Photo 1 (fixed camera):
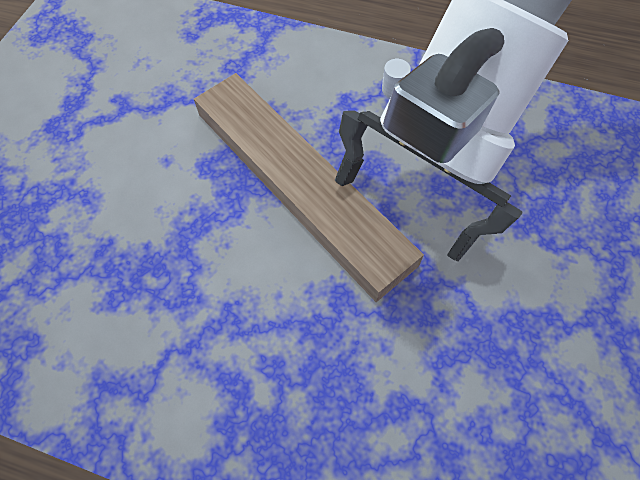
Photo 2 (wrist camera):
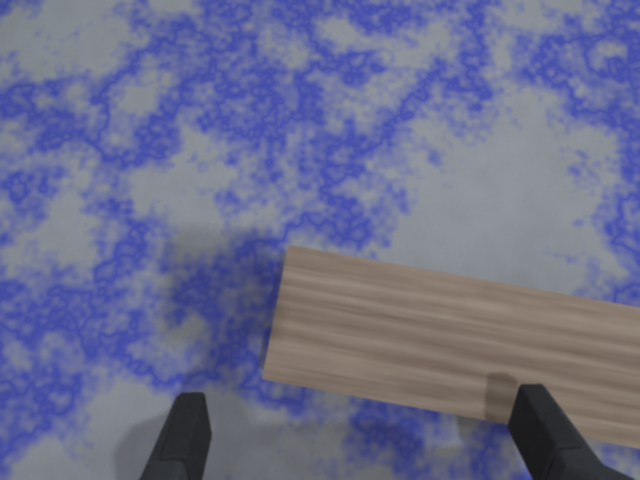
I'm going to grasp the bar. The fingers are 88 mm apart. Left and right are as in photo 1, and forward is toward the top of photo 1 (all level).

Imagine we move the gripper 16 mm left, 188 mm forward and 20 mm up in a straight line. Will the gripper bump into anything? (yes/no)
no
